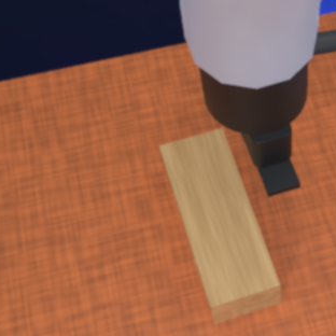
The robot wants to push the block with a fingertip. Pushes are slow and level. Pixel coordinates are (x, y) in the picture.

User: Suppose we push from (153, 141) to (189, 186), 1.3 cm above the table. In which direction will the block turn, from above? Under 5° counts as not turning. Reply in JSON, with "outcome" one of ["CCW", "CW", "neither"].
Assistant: {"outcome": "neither"}
